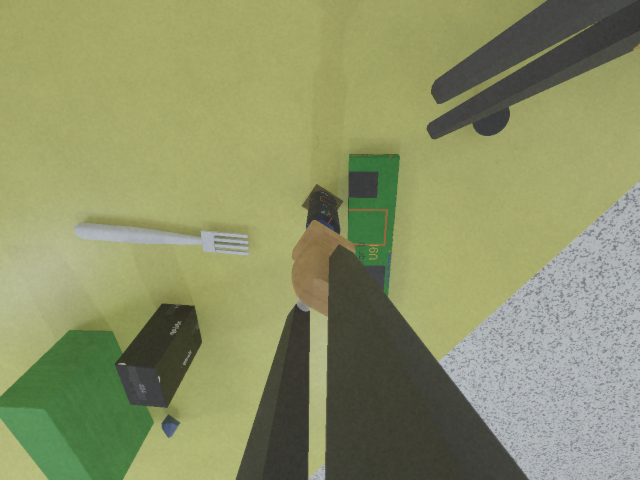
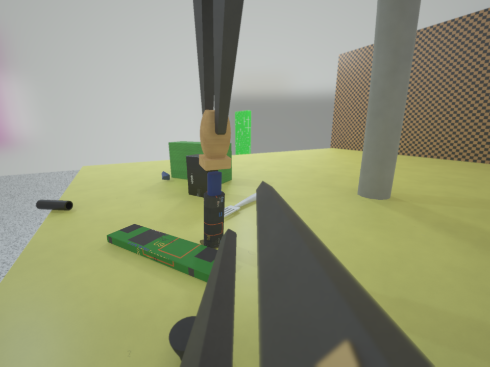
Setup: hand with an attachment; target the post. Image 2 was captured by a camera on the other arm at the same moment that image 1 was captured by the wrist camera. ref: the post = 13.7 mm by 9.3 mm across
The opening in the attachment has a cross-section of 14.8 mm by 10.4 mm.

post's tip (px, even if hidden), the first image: [323, 242]
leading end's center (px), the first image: [323, 247]
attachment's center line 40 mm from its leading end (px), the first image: [323, 285]
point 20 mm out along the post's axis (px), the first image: [323, 258]
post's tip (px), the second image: [214, 173]
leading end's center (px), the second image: [214, 166]
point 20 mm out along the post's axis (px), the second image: [215, 152]
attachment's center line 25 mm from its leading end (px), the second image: [215, 139]
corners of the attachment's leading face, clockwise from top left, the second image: [198, 164], [223, 162], [231, 168], [205, 170]
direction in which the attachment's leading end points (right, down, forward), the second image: [-0.07, 0.92, 0.37]
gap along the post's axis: 7 mm
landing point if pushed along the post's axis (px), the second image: [214, 173]
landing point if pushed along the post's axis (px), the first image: [323, 242]
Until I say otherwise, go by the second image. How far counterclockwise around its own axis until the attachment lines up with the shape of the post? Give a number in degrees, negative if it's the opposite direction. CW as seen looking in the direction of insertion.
0
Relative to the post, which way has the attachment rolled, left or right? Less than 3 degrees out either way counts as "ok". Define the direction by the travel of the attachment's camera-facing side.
ok
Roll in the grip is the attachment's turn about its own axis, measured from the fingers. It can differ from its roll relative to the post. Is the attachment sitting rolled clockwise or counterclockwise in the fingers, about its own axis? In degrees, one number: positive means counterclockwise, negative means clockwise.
0
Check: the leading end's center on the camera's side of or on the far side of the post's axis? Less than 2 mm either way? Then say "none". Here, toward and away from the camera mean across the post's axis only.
none
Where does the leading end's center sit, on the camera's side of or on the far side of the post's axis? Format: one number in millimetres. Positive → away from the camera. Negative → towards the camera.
0
